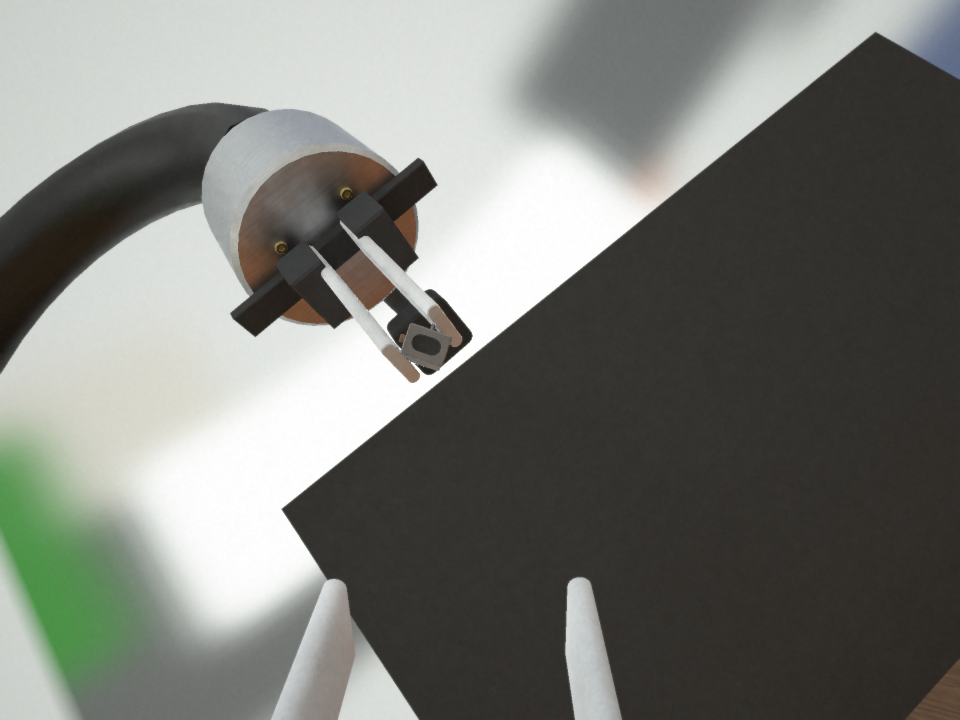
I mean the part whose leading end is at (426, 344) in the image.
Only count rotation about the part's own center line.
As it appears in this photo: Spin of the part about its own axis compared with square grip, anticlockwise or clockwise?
anticlockwise

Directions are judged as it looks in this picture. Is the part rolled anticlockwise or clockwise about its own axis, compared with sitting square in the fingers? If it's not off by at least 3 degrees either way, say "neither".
anticlockwise

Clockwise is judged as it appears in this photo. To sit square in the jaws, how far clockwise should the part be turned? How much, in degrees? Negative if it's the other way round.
30
